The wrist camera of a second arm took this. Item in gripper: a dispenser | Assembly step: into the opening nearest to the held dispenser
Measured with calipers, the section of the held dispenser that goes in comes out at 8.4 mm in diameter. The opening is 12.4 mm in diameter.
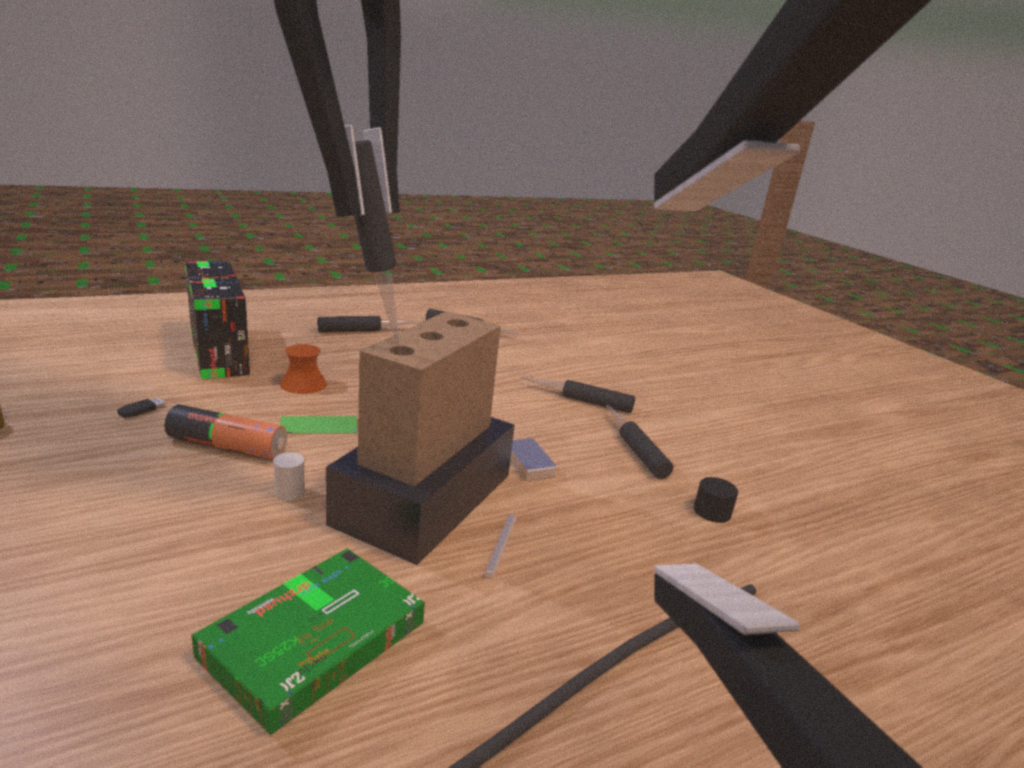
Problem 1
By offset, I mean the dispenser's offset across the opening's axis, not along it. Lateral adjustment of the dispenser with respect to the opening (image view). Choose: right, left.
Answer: Right
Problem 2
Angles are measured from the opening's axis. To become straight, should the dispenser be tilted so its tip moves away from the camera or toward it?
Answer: It should be tilted so its tip moves away from the camera.
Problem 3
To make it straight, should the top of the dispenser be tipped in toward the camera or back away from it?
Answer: It should be tipped 4 degrees in toward the camera.
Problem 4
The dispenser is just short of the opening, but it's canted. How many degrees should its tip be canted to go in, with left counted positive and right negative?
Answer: +14°
